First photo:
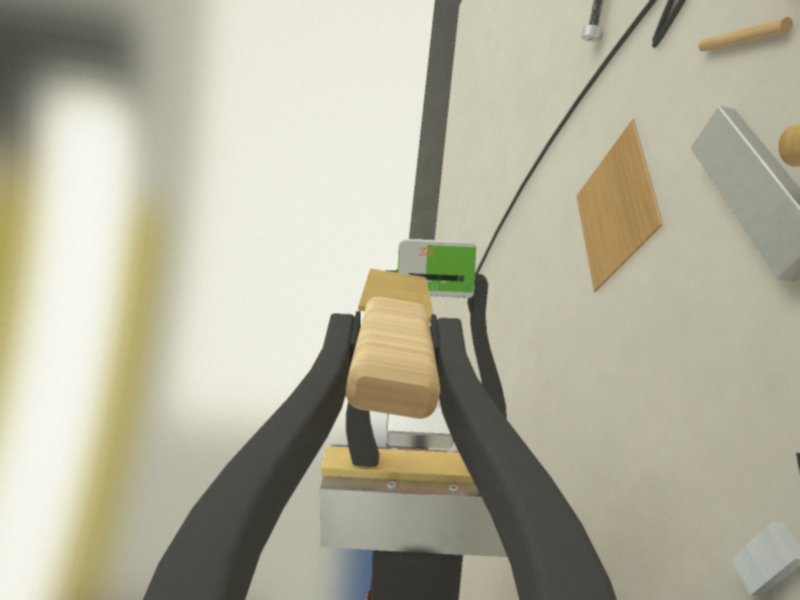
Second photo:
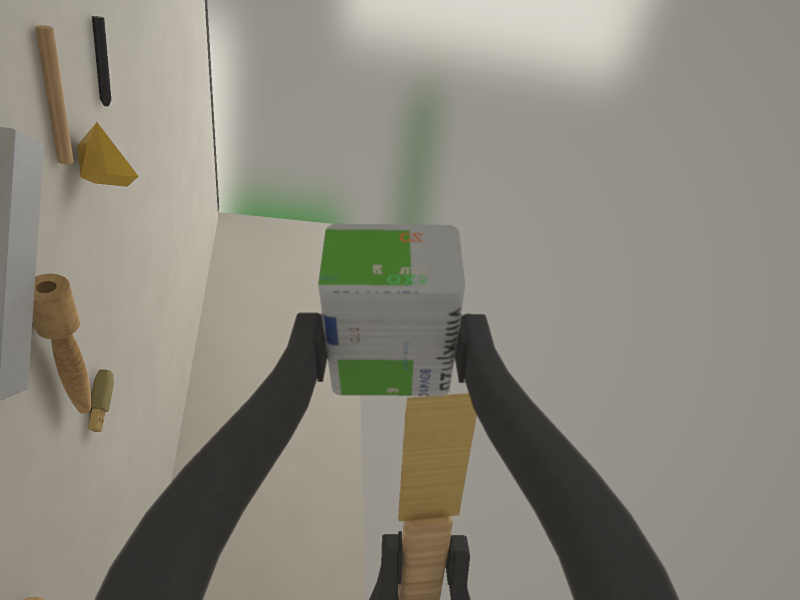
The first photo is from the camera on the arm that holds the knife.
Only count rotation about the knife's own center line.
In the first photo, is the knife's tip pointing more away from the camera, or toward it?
Away
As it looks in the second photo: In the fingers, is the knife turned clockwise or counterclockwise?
Counterclockwise
